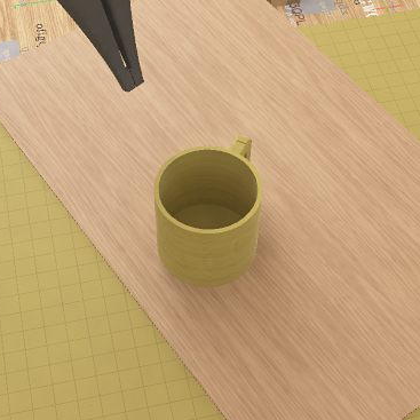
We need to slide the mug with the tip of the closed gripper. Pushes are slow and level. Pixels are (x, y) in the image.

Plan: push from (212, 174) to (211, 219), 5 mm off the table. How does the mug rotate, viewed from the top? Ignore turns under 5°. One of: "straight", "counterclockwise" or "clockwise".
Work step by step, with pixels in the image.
In the image, it goes mostly down.
The center of mass is at (210, 216). Projected to the push's height, it's at (210, 235).
The push's line passes through the center of mass.
Pushing down, through the center of mass, slides it with almost no turn.
Answer: straight
